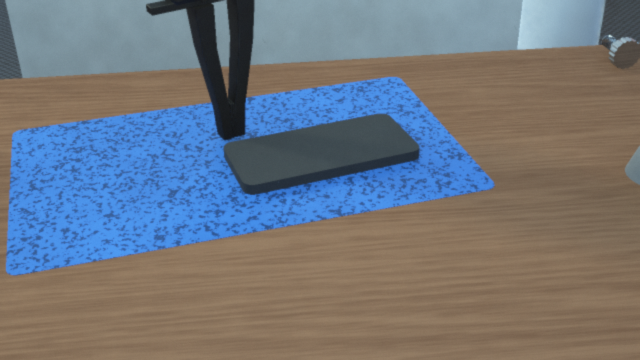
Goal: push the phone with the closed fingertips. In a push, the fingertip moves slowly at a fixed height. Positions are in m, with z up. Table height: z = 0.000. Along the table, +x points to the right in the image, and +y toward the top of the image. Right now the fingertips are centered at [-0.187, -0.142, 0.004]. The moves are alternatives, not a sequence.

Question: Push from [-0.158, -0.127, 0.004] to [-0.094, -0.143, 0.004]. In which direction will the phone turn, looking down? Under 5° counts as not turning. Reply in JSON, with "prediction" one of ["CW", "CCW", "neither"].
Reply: {"prediction": "CW"}

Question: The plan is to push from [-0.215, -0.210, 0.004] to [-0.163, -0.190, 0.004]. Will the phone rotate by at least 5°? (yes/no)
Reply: no

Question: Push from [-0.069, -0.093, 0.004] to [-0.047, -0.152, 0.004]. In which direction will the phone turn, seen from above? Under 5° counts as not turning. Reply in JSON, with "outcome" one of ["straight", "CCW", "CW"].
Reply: {"outcome": "CW"}
